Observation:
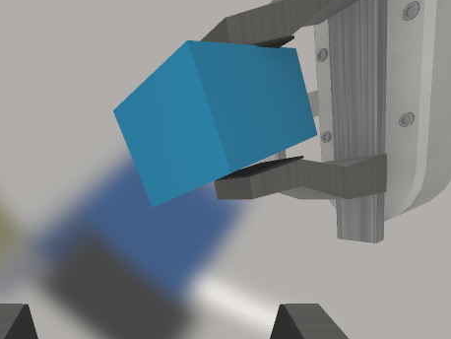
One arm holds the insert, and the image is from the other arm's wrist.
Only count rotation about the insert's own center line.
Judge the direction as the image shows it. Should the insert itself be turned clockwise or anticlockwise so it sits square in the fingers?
Clockwise

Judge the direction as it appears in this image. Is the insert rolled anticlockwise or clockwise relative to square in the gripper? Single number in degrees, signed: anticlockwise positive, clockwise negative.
10

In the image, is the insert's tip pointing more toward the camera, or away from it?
Toward
